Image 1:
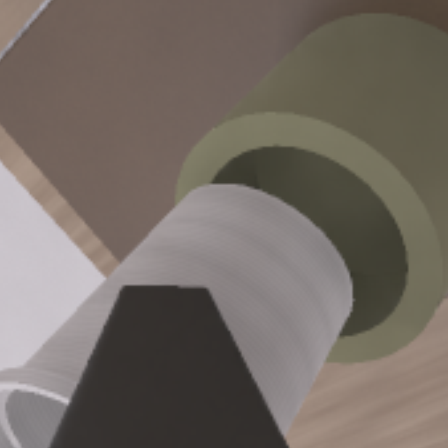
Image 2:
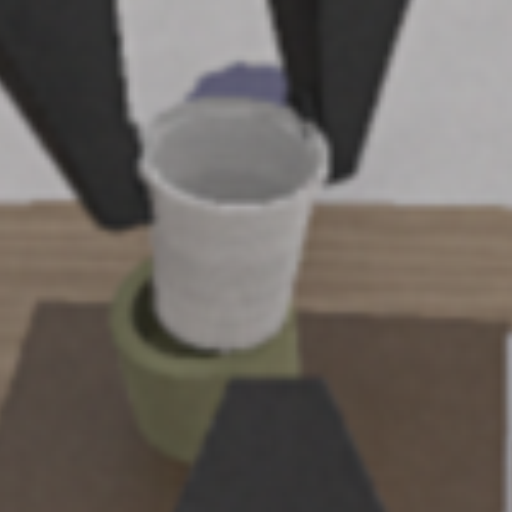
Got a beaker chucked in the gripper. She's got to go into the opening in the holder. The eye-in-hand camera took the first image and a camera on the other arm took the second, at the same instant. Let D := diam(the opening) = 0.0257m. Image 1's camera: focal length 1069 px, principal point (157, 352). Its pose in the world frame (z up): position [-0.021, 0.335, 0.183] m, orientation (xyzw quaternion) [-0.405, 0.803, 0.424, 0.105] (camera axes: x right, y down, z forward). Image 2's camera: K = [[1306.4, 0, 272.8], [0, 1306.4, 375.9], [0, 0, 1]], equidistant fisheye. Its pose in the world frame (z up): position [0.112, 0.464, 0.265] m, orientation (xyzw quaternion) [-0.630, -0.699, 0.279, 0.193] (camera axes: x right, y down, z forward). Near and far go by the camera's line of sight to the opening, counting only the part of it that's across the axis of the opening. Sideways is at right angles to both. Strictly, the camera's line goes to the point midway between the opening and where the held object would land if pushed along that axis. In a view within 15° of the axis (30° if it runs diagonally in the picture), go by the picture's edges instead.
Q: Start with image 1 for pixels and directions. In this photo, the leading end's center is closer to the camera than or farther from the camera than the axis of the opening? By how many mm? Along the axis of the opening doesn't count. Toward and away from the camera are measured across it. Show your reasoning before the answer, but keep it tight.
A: Image 1: leading end at (260, 263), opening at (301, 246)
Image 2: leading end at (221, 303), opening at (200, 305)
Let g be the gap along the axis, d the offset away from image 1's camera, and s the offset to the right in image 1
s ≈ -2.4 mm
In image 1 it looks 4.4 mm out along the axis: 0.68 g + 0.74 d + 0.01 s = 4.4
In image 2 it looks 3.8 mm across the axis (right is positive): 1.0 d + 0.04 s = 3.8
Solving: g = 2.3 mm, d = 3.9 mm
=> 3.9 mm farther
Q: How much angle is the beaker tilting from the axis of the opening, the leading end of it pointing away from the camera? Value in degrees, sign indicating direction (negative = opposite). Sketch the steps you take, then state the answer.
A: Leading end at (260, 263)
10 mm back along its center line: (217, 323)
If it were straight, that would be at (220, 313)
The difference has a component of 10.4 px farther from the camera
At about 6.0 px/mm, that's 10.4 / 6.0 = 1.7 mm
Its back end leans asin(1.7 / 10) = 10° that way, so its leading end points closer to the camera
=> -10
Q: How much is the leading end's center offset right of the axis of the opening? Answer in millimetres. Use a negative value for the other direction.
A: -2.4
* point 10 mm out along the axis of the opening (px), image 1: (261, 296)
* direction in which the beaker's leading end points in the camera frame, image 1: [0.53, -0.70, 0.47]
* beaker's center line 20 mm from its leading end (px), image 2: (228, 217)
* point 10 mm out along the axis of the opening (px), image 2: (193, 267)
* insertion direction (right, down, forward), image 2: [0.08, 0.63, 0.77]
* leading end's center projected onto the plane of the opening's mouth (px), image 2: (222, 311)
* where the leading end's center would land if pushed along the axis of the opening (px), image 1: (269, 253)
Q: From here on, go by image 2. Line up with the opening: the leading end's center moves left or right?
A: left
